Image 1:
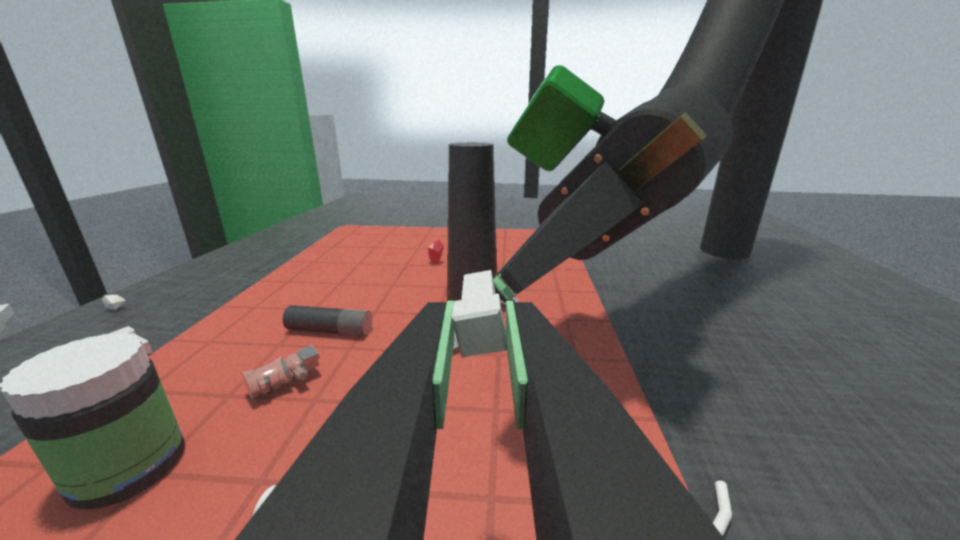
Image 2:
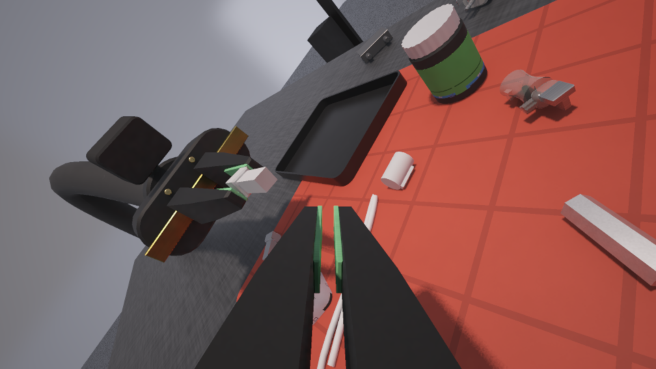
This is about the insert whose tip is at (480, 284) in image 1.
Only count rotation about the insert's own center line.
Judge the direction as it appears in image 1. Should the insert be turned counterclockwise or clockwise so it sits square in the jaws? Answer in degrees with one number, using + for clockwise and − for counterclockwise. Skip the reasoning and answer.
+11
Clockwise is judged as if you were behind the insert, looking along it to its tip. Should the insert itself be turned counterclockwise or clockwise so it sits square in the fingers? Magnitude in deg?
Clockwise, 11°
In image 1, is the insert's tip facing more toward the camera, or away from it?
Away
